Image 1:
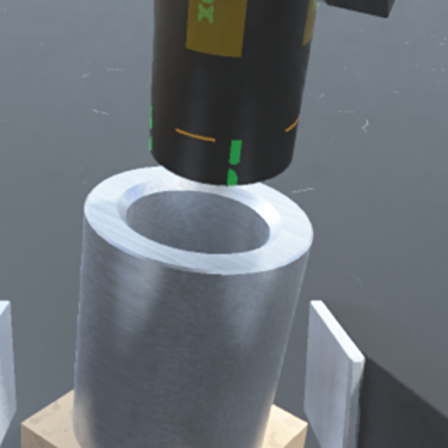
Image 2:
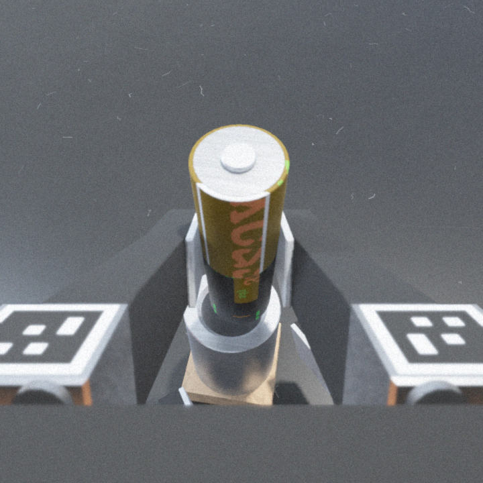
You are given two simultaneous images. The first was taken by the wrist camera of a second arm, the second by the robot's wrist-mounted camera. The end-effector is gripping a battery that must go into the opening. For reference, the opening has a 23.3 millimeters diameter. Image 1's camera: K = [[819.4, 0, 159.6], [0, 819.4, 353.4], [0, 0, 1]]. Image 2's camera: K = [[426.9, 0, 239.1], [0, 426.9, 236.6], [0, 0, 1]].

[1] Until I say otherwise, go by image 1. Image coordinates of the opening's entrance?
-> (199,212)

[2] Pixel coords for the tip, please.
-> (220,150)

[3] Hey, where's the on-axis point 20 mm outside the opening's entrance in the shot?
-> (218,87)

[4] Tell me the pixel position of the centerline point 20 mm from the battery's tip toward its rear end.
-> (234,11)

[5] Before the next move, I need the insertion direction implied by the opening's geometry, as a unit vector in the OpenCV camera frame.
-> [-0.11, 0.80, 0.58]

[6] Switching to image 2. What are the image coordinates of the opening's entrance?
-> (232,306)

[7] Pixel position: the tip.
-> (240,295)

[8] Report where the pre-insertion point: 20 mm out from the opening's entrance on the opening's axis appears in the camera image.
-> (231,276)

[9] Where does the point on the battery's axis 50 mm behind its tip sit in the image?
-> (239,214)

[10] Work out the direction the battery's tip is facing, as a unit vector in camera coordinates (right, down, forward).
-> [0.00, 0.52, 0.85]

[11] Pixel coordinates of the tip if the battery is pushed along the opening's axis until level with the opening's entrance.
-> (239,312)

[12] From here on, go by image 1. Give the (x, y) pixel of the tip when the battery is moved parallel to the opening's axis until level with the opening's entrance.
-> (209,224)

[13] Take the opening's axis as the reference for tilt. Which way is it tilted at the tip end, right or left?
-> right

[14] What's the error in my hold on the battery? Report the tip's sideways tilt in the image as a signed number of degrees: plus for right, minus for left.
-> 3.1°

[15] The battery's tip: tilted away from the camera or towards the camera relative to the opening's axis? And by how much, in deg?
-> away, 7.0°

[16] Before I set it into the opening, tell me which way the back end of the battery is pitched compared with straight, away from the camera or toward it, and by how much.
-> Toward the camera by 7.0°

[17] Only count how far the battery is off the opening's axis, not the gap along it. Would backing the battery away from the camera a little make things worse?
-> No

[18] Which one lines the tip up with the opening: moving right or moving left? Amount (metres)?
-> left, 0.002 m

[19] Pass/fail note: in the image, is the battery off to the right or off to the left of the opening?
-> Off to the right

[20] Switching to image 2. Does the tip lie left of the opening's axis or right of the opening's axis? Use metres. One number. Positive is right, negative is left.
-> 0.003
